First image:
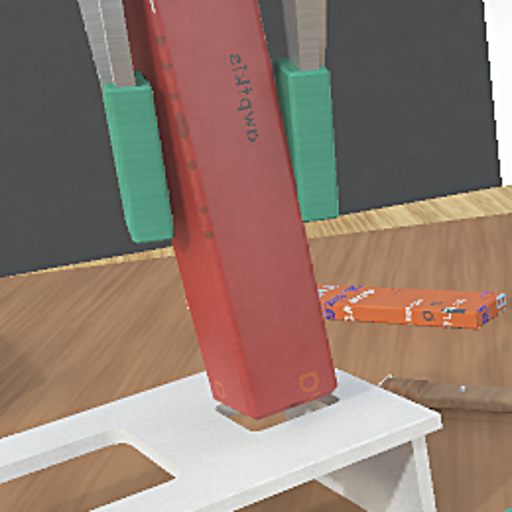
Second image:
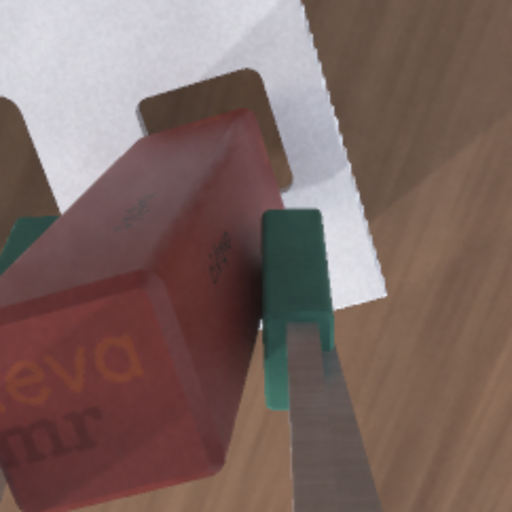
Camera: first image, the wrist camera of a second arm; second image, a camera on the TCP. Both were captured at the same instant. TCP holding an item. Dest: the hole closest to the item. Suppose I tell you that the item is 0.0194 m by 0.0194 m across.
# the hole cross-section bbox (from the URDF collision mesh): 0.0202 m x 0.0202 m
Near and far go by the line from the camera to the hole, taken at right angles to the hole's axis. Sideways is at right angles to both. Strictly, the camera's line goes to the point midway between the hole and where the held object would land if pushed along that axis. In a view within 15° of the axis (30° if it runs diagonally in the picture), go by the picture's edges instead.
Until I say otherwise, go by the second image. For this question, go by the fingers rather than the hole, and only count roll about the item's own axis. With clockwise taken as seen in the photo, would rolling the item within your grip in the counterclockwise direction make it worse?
Yes

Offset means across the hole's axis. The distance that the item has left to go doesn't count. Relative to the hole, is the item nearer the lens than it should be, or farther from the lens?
Farther

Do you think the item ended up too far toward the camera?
No

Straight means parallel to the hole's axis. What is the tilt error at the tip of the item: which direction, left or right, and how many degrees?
Right, 2°

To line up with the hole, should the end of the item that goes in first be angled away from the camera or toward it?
toward
